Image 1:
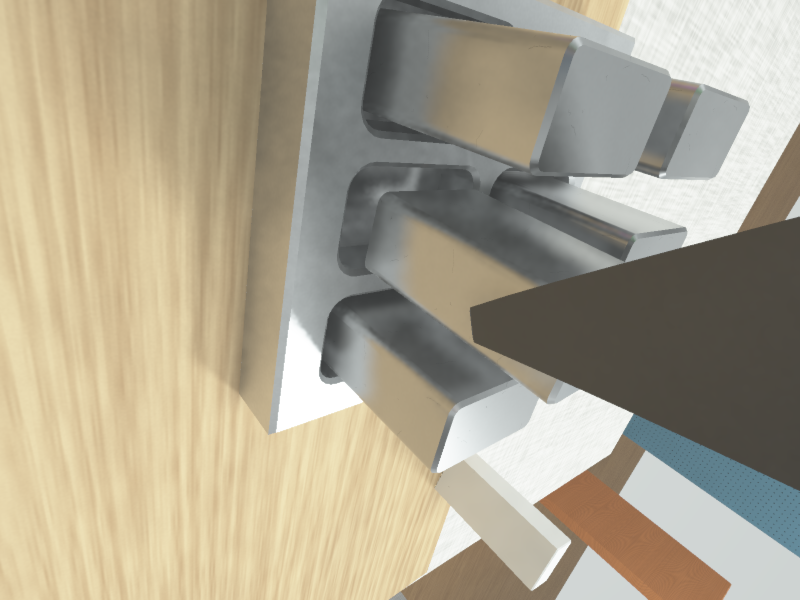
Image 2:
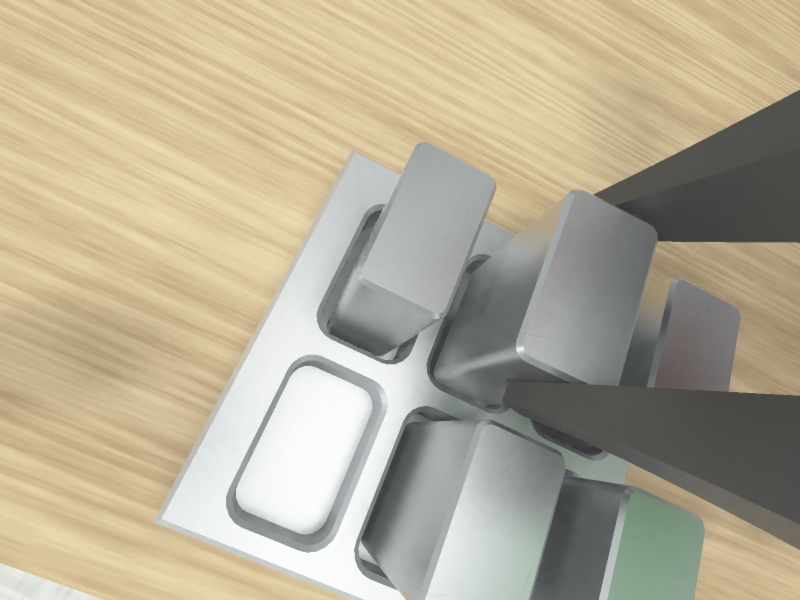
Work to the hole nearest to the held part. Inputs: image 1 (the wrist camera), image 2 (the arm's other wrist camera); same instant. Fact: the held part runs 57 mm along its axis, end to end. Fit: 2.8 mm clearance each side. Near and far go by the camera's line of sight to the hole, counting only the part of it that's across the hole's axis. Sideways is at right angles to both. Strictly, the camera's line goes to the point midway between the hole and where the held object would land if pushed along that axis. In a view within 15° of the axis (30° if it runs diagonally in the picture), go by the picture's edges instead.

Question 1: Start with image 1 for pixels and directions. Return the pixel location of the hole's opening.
(414, 219)
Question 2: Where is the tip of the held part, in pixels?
(422, 226)
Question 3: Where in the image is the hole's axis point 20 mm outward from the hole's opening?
(468, 249)
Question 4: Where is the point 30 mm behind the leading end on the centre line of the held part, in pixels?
(510, 279)
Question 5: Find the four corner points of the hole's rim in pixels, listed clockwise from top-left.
(356, 167), (481, 171), (457, 257), (338, 273)
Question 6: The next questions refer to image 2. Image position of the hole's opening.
(489, 330)
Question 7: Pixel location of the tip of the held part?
(483, 335)
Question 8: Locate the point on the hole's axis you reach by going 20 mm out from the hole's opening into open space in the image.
(521, 316)
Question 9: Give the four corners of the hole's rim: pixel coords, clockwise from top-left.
(474, 252), (546, 288), (505, 415), (425, 378)
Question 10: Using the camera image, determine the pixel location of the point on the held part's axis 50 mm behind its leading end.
(574, 295)
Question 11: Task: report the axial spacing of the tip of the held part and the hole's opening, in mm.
1.2 mm
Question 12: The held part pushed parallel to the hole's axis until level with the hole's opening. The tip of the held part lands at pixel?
(482, 335)
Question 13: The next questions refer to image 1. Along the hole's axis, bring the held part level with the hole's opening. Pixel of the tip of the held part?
(419, 224)
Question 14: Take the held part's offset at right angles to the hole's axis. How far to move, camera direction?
2.9 mm toward the camera.
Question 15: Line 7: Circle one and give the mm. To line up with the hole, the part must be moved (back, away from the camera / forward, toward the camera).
Forward, toward the camera, 2.9 mm
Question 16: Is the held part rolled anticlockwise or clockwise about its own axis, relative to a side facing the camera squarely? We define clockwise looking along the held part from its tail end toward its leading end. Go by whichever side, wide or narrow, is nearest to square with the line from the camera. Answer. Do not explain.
anticlockwise
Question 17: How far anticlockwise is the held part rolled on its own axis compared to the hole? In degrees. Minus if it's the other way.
0
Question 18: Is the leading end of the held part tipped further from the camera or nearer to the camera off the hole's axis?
nearer
